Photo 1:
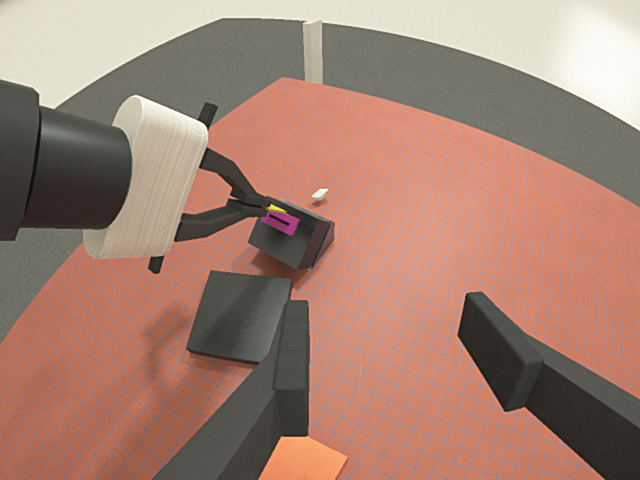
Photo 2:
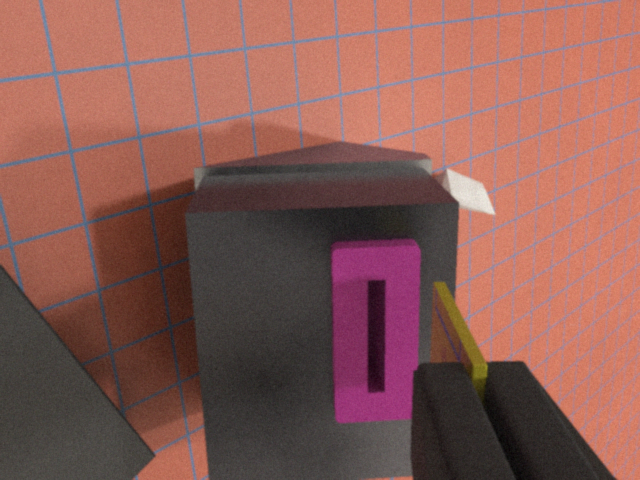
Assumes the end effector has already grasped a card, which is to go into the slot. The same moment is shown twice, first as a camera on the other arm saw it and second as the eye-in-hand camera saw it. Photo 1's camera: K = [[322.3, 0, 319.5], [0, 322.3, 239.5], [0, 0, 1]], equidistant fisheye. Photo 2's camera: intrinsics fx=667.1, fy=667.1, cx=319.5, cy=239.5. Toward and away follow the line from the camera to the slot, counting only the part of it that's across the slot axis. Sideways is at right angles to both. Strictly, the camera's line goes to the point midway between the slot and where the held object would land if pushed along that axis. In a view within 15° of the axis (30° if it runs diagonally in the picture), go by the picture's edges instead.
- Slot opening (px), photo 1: (278, 219)
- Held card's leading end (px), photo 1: (276, 208)
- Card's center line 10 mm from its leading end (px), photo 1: (271, 207)
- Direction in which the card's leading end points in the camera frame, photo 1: [0.36, 0.00, 0.93]
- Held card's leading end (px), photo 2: (436, 339)
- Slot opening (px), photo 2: (376, 337)
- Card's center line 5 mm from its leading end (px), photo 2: (441, 351)
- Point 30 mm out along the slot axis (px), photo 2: (402, 419)
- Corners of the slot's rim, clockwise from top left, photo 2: (367, 280), (385, 279), (384, 392), (367, 393)
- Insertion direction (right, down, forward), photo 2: [-0.06, -0.30, 0.95]
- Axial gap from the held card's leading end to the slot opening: 8 mm
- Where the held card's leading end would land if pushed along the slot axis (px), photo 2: (427, 321)
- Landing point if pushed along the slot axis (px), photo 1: (280, 209)
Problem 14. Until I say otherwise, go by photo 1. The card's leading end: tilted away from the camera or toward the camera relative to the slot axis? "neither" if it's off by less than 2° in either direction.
neither
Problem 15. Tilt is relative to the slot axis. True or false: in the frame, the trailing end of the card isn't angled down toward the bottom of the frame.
False
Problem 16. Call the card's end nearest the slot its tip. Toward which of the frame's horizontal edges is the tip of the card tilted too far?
Toward the top edge
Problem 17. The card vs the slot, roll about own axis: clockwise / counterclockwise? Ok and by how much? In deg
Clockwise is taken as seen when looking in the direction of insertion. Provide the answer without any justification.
Clockwise, 0.5°
